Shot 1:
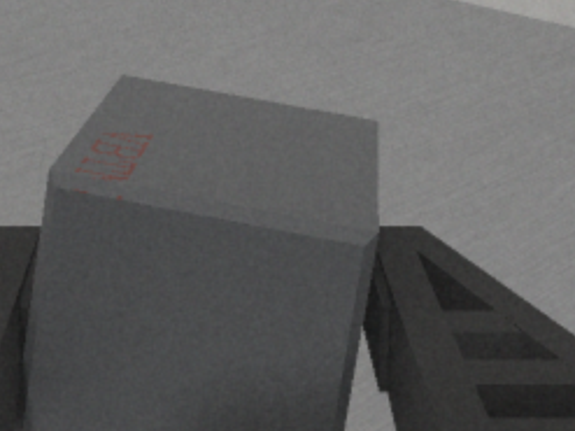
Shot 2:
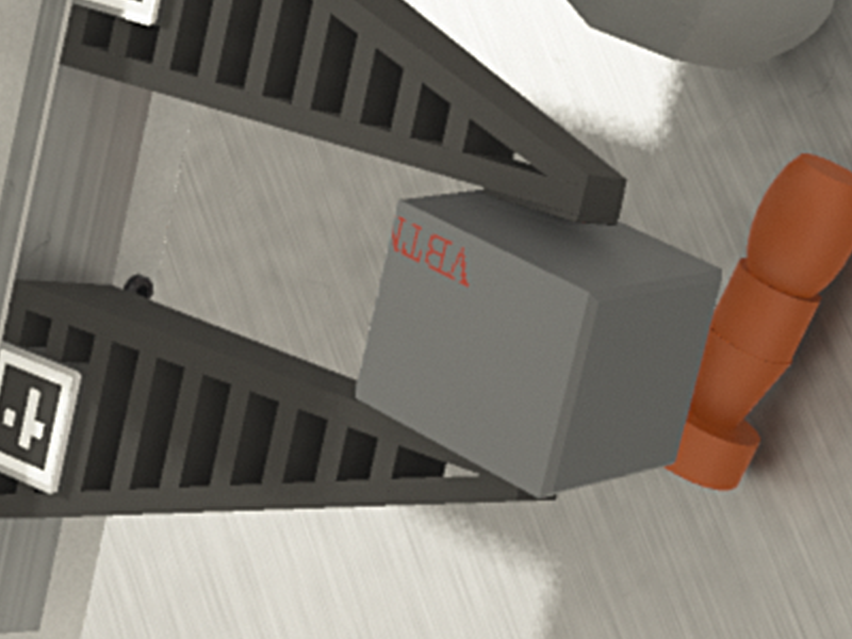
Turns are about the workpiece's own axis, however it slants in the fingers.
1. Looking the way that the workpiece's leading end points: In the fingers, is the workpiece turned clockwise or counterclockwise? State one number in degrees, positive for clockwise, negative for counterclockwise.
9
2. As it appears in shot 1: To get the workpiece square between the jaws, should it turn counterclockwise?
Yes
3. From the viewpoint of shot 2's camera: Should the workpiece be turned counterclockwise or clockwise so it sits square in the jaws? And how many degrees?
Clockwise, 9°
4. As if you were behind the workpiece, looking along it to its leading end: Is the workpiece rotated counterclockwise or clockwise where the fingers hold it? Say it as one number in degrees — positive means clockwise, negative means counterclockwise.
9
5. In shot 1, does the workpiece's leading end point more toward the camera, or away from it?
Away
